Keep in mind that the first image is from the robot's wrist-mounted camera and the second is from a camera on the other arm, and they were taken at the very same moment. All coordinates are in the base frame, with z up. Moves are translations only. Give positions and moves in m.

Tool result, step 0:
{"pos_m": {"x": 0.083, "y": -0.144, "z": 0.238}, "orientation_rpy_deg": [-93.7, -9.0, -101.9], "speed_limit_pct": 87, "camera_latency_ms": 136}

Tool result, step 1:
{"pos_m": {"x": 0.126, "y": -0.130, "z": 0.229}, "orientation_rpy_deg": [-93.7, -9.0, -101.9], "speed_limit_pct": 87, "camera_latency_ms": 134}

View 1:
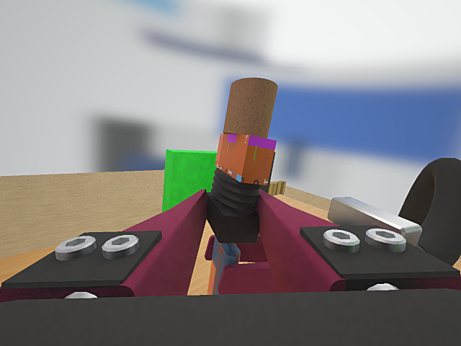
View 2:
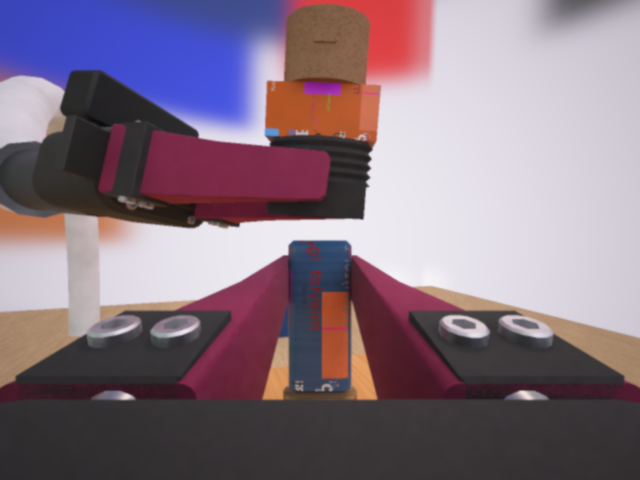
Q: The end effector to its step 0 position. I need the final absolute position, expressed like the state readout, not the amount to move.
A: {"x": 0.083, "y": -0.144, "z": 0.238}
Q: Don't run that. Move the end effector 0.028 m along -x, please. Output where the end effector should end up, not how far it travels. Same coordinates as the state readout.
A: {"x": 0.098, "y": -0.130, "z": 0.229}
